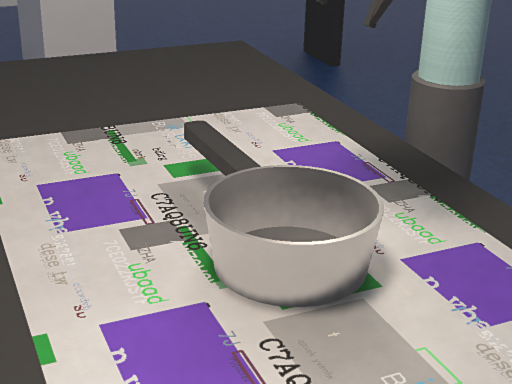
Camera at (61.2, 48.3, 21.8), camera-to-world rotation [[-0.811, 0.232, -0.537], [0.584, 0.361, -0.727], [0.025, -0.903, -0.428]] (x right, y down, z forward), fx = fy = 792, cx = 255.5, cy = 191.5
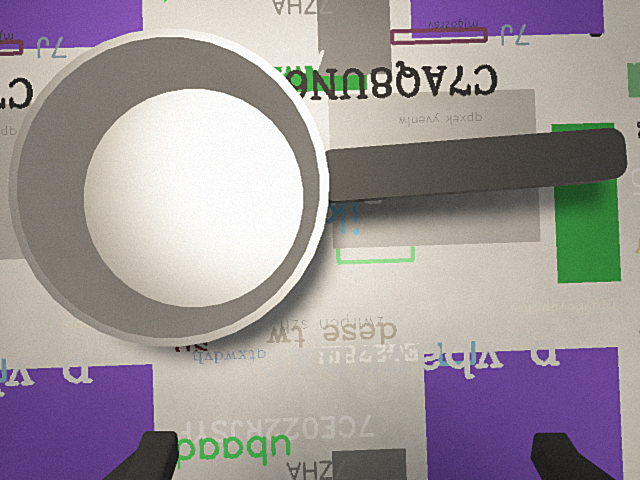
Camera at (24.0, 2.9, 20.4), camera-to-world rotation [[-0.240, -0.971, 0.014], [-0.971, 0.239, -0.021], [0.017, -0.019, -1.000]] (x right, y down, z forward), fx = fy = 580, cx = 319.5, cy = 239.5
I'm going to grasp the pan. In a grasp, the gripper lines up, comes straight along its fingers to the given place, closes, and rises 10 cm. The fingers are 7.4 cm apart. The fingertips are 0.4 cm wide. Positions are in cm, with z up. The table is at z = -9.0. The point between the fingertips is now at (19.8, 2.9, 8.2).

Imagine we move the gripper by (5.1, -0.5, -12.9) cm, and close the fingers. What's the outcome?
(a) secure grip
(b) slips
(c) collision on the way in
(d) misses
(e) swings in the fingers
e

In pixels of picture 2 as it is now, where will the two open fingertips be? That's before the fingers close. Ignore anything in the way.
(229, 227) and (399, 229)

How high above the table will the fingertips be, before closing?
4.3 cm

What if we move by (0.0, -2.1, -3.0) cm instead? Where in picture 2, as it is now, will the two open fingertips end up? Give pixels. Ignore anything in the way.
(283, 386) and (566, 387)

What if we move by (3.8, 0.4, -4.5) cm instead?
(170, 267) and (427, 269)
